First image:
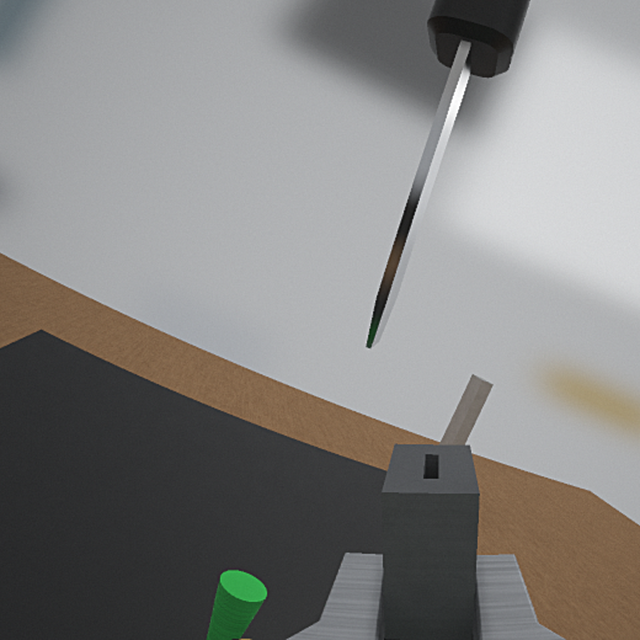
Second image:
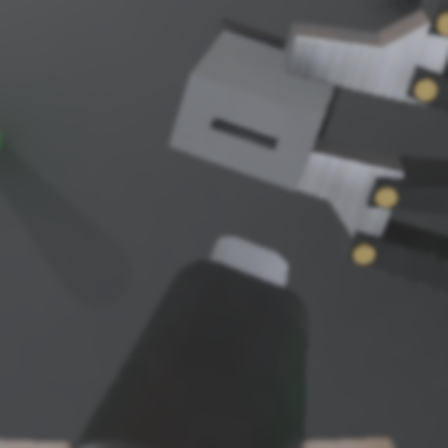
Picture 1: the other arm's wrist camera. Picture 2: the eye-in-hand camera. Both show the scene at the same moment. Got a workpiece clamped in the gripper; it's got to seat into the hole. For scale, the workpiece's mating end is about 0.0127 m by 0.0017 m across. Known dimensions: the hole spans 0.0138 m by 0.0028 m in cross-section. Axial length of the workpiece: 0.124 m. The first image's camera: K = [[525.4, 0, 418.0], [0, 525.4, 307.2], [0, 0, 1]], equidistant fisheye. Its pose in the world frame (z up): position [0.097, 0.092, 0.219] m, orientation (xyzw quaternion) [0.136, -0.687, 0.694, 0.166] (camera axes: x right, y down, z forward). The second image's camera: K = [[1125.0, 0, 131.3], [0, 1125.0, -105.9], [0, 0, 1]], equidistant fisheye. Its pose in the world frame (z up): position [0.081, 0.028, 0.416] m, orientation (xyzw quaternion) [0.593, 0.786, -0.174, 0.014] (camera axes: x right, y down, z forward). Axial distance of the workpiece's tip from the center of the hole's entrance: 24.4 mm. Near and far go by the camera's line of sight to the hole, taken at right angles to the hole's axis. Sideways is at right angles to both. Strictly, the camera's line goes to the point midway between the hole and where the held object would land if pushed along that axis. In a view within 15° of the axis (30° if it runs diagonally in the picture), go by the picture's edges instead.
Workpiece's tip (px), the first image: (372, 344)
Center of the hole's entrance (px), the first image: (431, 465)
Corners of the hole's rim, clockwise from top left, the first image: (425, 454), (438, 454), (439, 478), (423, 478)
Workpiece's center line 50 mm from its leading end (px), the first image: (465, 60)
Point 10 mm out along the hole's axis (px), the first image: (432, 415)
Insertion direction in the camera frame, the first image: [-0.01, 1.00, 0.04]
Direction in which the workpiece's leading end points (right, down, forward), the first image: [-0.31, 0.95, 0.09]
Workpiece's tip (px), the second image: (254, 247)
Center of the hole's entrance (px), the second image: (243, 133)
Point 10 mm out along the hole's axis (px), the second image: (233, 152)
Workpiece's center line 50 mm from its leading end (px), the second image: (233, 317)
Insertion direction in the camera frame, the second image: [0.29, -0.16, 0.94]
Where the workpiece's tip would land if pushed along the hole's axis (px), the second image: (277, 192)
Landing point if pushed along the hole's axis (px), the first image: (374, 483)

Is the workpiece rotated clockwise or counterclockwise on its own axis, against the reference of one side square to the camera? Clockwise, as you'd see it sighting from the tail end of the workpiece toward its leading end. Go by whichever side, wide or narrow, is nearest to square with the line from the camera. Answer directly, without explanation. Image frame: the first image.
Clockwise

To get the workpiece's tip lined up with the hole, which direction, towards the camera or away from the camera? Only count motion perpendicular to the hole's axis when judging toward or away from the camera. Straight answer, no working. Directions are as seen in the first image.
Away

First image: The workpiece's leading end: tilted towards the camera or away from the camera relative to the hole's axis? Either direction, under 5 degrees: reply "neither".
neither

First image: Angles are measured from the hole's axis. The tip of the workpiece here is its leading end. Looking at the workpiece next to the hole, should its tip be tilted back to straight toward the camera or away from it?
Its tip should be tilted back toward the camera.

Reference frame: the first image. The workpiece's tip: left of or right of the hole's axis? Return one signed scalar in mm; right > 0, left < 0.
-10.4

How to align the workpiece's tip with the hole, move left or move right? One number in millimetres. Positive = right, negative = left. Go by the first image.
10.4

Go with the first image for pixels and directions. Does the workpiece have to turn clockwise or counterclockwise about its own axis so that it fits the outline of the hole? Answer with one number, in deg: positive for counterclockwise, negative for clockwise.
2.5
